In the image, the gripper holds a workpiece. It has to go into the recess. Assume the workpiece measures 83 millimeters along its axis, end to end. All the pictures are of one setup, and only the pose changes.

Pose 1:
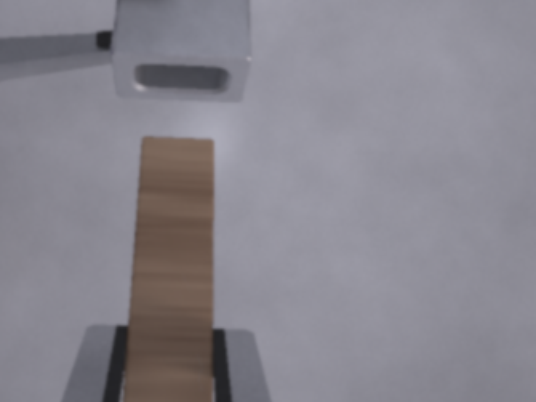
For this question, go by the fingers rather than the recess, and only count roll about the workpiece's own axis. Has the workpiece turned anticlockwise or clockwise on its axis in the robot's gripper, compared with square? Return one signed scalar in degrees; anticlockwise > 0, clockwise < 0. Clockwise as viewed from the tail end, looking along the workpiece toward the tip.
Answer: 0.0

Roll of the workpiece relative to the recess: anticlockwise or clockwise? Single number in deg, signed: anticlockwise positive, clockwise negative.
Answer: 0.0

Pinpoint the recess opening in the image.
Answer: x=180, y=79

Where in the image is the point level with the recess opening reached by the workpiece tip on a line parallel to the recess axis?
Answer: x=180, y=79

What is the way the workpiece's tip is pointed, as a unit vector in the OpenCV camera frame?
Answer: [0.03, -0.88, 0.47]

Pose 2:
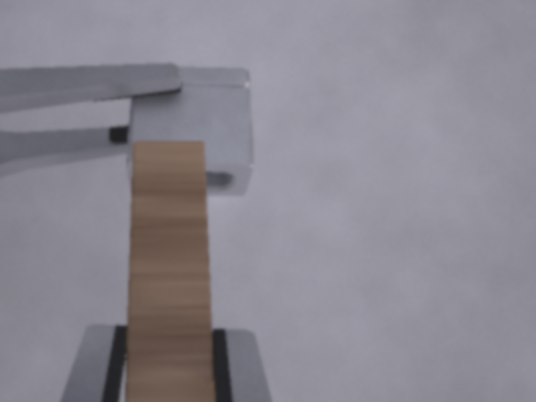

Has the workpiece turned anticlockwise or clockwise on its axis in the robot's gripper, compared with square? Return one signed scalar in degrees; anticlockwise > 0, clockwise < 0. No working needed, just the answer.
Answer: 1.0

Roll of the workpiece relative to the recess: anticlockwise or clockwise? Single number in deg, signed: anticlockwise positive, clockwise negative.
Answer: 0.9

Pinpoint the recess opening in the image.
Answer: x=189, y=181

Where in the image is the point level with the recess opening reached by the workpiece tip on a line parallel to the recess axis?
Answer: x=168, y=143

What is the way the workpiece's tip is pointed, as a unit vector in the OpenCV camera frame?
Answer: [-0.02, -0.86, 0.51]

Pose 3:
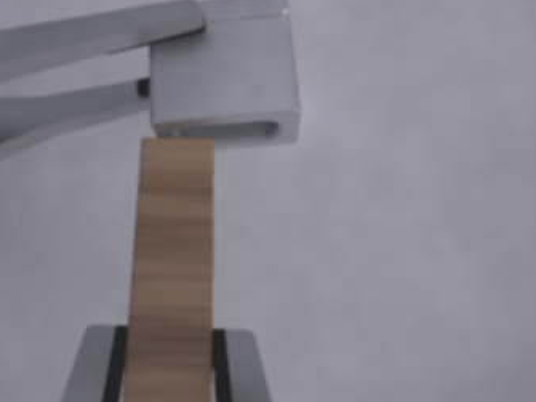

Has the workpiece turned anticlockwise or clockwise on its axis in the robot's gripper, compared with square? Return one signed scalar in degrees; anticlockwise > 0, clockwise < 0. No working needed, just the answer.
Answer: 4.5

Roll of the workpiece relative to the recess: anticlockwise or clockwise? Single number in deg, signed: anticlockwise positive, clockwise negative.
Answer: -5.1

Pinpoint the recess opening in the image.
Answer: x=227, y=134

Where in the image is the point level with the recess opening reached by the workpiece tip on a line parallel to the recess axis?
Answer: x=177, y=138

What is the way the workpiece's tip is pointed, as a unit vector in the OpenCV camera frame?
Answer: [0.03, -0.88, 0.47]
